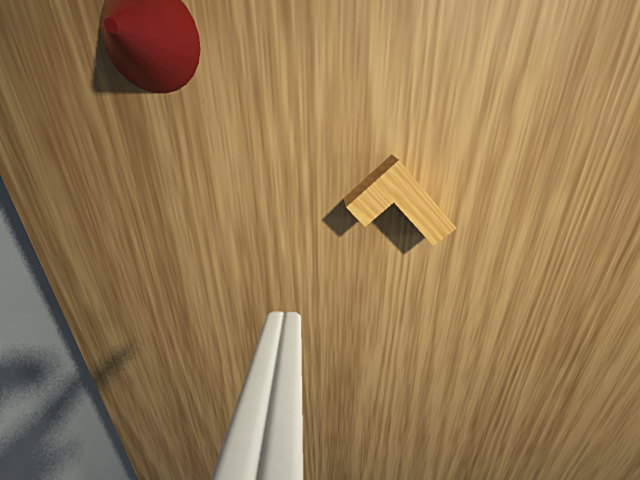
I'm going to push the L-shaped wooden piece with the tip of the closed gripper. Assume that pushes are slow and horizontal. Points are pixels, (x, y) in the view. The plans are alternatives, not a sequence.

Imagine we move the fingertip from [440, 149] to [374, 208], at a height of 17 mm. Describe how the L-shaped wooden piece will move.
It slides, and turns counterclockwise by about 45° (seen from above).

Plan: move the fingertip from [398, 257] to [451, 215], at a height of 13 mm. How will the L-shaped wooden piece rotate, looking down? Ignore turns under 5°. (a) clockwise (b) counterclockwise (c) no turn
b

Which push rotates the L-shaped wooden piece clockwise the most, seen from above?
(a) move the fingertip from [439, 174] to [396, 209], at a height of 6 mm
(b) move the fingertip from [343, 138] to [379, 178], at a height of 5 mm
(a)

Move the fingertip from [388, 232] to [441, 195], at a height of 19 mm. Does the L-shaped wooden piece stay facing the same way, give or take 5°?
No

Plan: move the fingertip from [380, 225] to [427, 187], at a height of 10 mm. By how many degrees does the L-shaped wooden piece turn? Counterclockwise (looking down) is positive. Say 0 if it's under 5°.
37

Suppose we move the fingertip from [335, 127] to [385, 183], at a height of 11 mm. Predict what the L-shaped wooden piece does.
It slides along with almost no turn.
